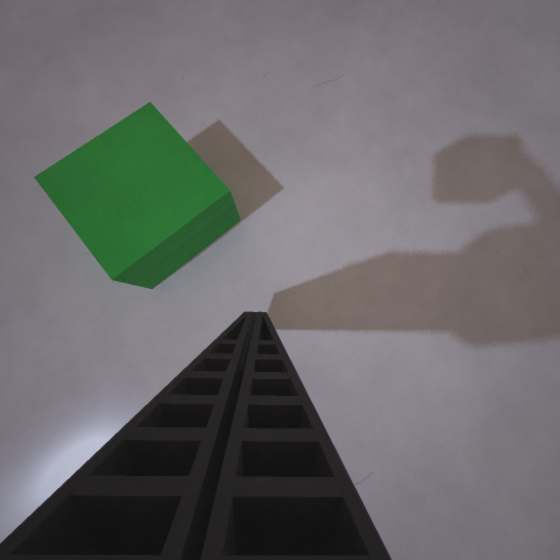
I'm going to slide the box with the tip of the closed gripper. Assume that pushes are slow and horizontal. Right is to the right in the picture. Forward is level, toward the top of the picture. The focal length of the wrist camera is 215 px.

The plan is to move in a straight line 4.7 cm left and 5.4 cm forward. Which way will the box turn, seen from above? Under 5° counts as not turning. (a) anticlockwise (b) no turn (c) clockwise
b
